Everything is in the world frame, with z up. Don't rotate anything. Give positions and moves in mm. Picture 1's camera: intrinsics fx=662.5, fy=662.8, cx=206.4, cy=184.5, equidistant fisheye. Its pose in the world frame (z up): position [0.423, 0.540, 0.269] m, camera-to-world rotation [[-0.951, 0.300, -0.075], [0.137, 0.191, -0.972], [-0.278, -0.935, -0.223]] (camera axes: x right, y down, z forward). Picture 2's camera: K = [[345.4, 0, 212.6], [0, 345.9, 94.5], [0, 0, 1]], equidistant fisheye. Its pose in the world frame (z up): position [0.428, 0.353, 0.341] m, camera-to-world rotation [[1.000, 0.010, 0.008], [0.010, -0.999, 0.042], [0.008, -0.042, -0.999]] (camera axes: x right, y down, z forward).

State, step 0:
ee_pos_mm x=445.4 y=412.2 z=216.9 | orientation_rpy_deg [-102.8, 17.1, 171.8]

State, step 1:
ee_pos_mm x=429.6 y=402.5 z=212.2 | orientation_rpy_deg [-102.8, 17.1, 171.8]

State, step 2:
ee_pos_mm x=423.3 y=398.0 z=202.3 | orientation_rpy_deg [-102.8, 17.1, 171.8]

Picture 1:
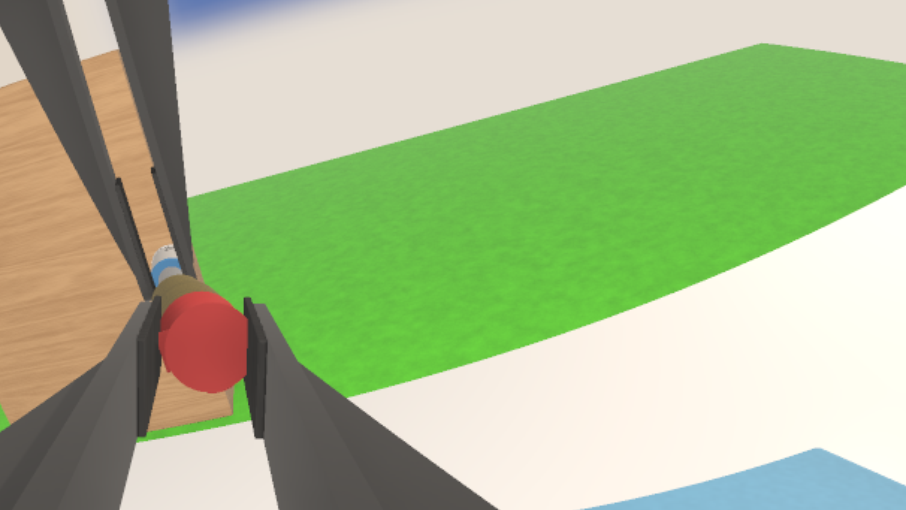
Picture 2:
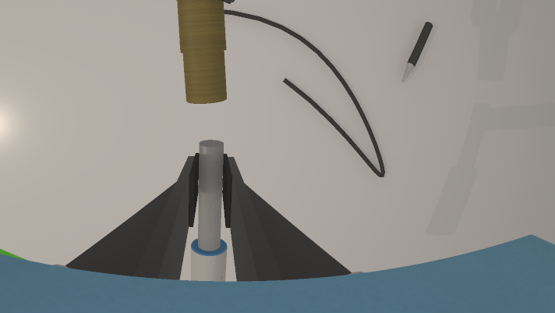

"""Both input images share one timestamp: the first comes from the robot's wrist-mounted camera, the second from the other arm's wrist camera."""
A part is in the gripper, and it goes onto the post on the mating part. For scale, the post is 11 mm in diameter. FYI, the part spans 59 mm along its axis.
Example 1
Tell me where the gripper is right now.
x=423.3 y=398.0 z=202.3

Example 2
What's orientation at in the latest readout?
[-102.8, 17.1, 171.8]

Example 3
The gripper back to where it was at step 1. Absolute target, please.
x=429.6 y=402.5 z=212.2

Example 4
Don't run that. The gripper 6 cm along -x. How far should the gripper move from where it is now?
x=-60.0 y=0.0 z=0.0
